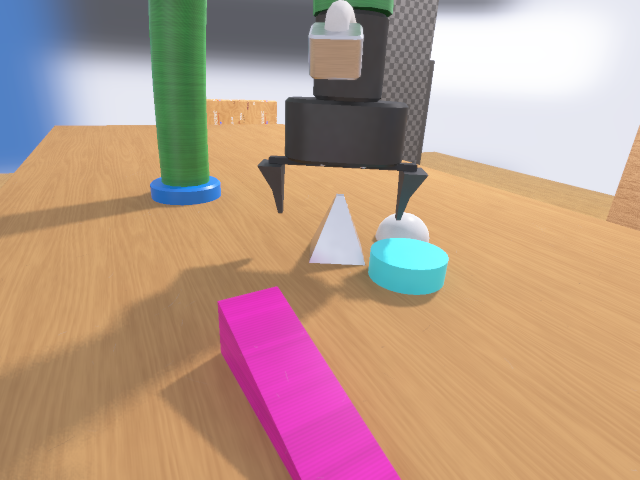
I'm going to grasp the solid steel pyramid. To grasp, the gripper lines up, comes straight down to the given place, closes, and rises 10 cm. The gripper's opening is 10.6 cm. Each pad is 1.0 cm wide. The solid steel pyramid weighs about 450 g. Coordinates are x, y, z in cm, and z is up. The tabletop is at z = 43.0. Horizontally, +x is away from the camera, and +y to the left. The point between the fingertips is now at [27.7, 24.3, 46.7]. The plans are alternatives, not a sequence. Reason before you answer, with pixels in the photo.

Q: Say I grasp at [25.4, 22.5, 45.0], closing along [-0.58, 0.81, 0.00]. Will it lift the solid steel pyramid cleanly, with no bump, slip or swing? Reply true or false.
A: Open fingertips: [309, 255] and [399, 232]
Their height above the table: 2.0 cm
Way in: clear.
The fingers overlap it by 0.4 cm from their tips.
They meet a corner or a slope.
That's too steep for friction to hold.
Answer: false

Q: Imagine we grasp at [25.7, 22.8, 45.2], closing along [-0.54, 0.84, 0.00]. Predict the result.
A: Open fingertips: [305, 250] and [398, 230]
Their height above the table: 2.2 cm
Way in: clear.
The fingers overlap it by 1.0 cm from their tips.
They meet a corner or a slope.
That's too steep for friction to hold.
Answer: It slips out as the fingers close.

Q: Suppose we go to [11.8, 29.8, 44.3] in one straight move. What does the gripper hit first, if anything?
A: Path of the gripper's tip: [339, 215] to [253, 341]
Height above the table: 3.7 cm to 1.3 cm
Nothing is in the way.
Answer: Nothing
